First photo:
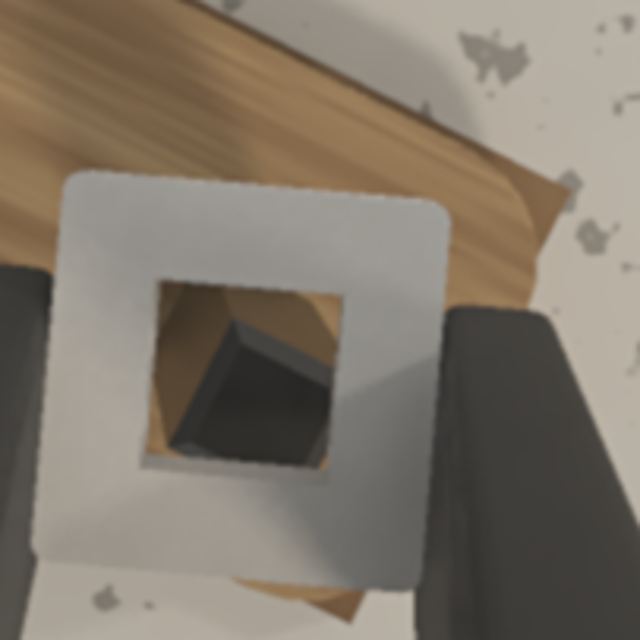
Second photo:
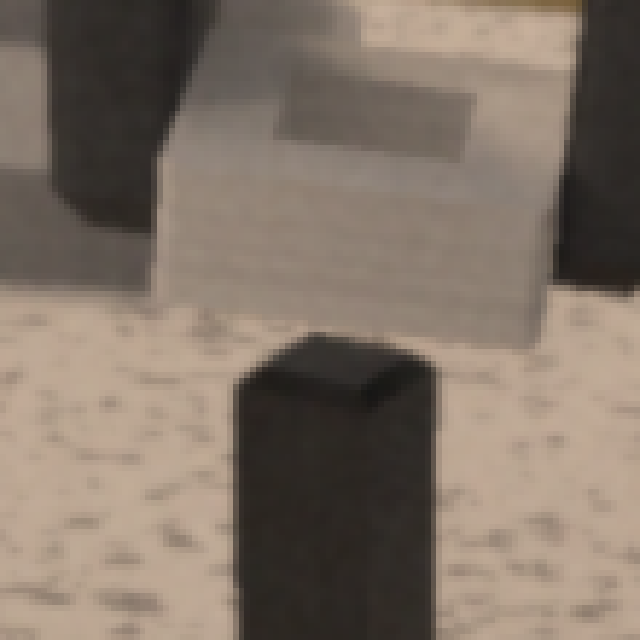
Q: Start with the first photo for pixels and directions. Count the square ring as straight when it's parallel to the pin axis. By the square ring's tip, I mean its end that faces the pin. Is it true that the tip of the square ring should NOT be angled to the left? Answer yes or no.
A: no
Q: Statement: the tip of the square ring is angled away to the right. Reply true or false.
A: true
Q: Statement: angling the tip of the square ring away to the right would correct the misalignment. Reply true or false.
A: false
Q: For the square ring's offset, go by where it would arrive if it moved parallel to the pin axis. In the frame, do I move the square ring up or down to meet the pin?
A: down
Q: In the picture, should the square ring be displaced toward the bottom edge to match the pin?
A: Yes
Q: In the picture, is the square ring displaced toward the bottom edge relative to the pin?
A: No
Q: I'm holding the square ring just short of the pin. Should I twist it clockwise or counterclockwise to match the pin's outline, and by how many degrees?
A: Clockwise, 22 degrees.
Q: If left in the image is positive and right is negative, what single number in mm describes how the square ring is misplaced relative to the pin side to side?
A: +1.7 mm
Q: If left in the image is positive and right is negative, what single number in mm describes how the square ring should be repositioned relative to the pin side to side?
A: -1.7 mm
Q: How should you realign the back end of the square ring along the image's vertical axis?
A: Tilt it down
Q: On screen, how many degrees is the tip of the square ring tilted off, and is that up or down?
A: 4°, down
